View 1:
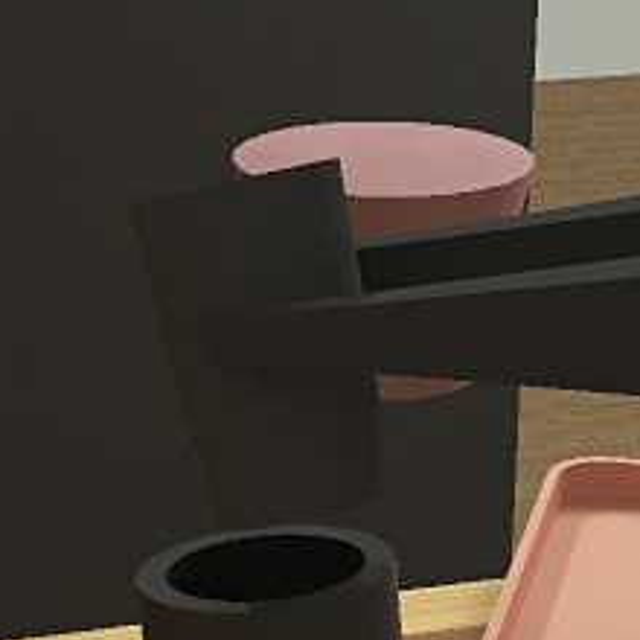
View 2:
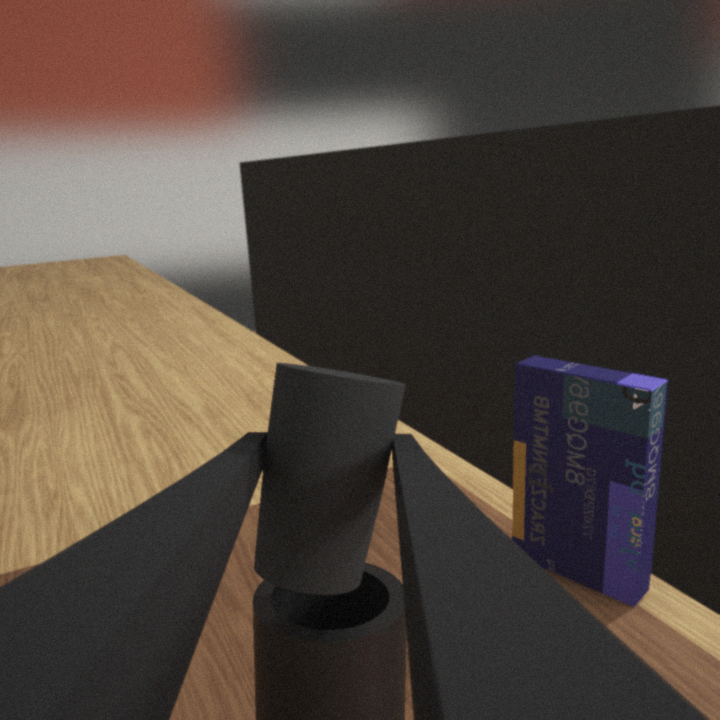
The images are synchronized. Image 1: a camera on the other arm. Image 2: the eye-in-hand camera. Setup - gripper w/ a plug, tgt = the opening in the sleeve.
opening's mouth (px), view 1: (265, 566)
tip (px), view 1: (305, 509)
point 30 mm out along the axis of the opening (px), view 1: (244, 346)
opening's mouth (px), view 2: (330, 595)
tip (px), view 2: (307, 572)
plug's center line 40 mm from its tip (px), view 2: (338, 386)
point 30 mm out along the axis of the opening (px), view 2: (330, 467)
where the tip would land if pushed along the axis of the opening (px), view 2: (307, 612)
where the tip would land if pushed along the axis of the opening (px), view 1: (311, 576)

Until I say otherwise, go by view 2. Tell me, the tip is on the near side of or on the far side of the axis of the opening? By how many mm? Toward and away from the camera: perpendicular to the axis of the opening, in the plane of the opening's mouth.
near side, 6.5 mm

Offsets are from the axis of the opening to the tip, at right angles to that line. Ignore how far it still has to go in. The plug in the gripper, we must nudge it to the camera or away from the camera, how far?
Away from the camera, 6.5 mm.

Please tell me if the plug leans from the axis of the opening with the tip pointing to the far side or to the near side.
near side

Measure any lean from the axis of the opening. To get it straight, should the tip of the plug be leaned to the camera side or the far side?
Lean it 9° to the far side.
